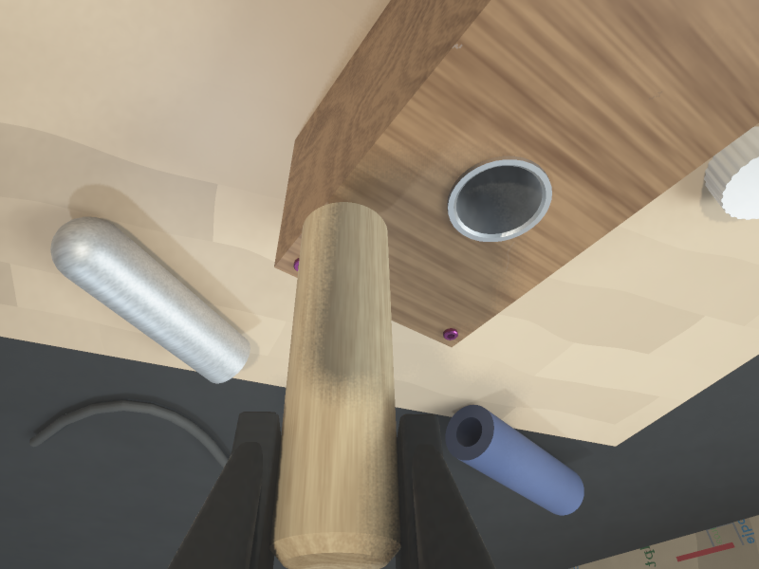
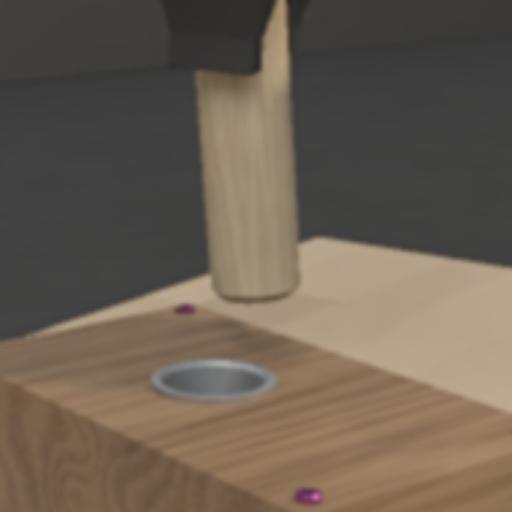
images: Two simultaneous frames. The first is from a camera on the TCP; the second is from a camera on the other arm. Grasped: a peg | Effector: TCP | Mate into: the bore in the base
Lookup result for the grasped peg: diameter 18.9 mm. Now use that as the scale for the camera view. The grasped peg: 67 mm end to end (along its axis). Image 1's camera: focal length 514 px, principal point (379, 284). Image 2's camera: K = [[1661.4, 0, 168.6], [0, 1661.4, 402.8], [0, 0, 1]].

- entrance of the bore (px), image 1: (499, 203)
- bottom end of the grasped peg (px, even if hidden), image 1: (345, 227)
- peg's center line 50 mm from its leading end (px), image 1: (338, 445)
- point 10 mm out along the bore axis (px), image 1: (507, 231)
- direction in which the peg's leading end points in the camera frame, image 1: [-0.02, -0.78, 0.63]
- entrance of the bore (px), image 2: (213, 378)
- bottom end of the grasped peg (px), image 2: (256, 295)
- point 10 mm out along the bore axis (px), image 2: (214, 328)
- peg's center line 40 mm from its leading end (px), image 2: (244, 105)
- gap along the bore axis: 7.2 mm
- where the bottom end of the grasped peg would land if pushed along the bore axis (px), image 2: (256, 327)
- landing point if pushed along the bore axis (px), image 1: (345, 207)

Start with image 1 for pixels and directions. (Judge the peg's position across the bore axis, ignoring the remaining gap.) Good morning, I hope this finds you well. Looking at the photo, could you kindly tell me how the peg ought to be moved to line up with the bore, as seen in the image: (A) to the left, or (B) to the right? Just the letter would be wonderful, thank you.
B

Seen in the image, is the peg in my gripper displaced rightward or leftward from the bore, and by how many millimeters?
Leftward, 35.5 mm

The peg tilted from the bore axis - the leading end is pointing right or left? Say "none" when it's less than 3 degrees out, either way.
none

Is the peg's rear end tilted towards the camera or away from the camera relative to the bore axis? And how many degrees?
away, 4 degrees

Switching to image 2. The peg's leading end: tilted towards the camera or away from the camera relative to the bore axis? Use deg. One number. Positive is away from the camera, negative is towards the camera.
-1
